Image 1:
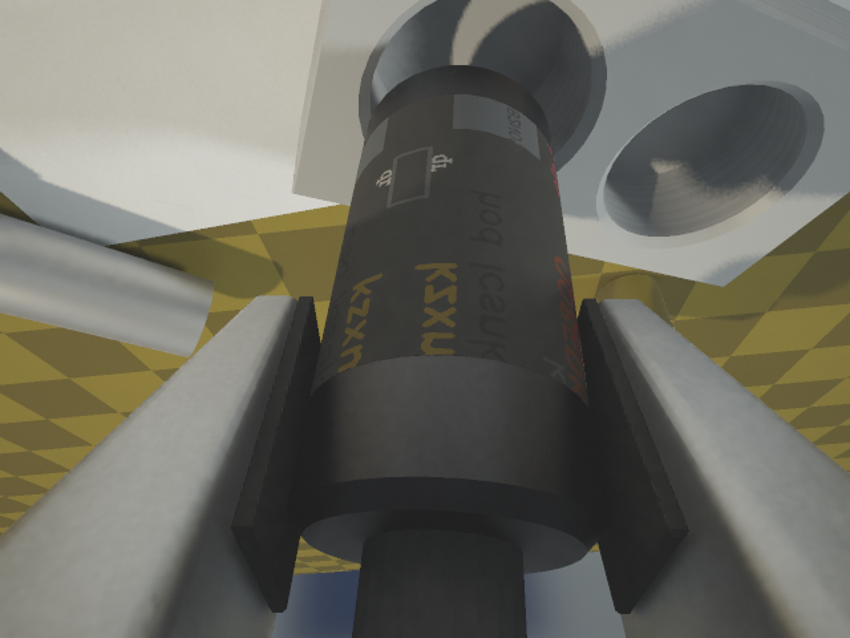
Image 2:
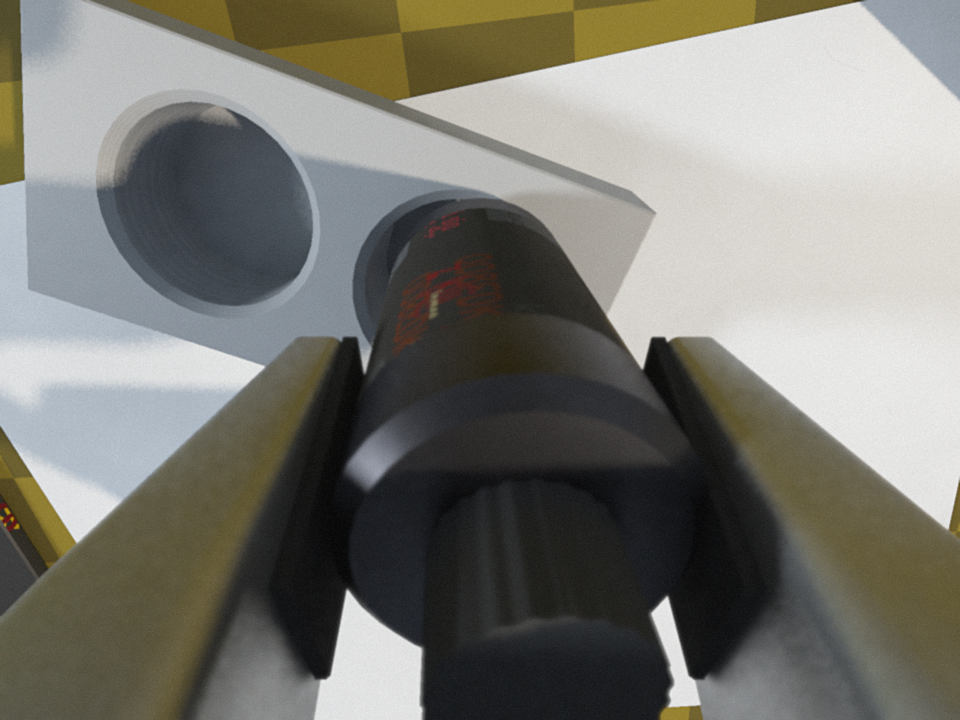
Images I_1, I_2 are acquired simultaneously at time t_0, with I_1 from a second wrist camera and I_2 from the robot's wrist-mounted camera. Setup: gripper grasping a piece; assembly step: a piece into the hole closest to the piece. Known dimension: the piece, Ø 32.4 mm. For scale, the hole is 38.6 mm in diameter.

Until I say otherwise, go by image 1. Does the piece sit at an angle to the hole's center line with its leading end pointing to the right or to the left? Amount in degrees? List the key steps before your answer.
Leading end at [457, 149]
50 mm back along its center line: [447, 404]
If it were straight, that would be at [494, 409]
The difference has a component of 43.5 px to the left
At about 8.19 px/mm, that's 43.5 / 8.19 = 5.3 mm
Its back end leans asin(5.3 / 50) = 6° that way, so its leading end points to the right
Answer: Right, 6 deg
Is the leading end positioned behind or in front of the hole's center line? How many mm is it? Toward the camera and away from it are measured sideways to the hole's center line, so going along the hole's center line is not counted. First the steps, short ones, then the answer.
Image 1: leading end at [457, 149], hole at [481, 112]
Image 2: leading end at [479, 283], hole at [458, 300]
Let g be the gap along the axis, d the offset away from image 1's camera, and s the offset to the right in image 1
s ≈ -5.2 mm
In image 1 it looks 4.8 mm out along the axis: 0.58 g + 0.82 d + 0.04 s = 4.8
In image 2 it looks -4.1 mm out along the axis: 0.35 g - 0.83 d + 0.44 s = -4.1
Solving: g = 3.5 mm, d = 3.6 mm
Answer: Behind, 3.6 mm
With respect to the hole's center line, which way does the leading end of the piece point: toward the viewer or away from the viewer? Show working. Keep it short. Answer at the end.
If it were straight, the piece would be seen about 38° from end-on
It's seen about 36° from end-on
Its back end leans 38 - 36 = 2° toward the viewer, so its leading end points away from the viewer
Answer: Away
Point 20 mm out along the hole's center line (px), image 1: [496, 191]
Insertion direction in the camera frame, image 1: [-0.06, -0.83, 0.56]
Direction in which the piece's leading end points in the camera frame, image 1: [0.06, -0.81, 0.58]
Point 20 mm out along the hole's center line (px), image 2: [447, 341]
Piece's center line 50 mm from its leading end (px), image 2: [504, 439]
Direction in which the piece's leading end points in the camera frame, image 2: [-0.06, -0.46, 0.89]
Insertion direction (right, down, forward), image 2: [0.06, -0.44, 0.90]
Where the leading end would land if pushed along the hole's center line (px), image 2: [480, 277]
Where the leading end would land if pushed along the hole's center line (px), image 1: [455, 136]
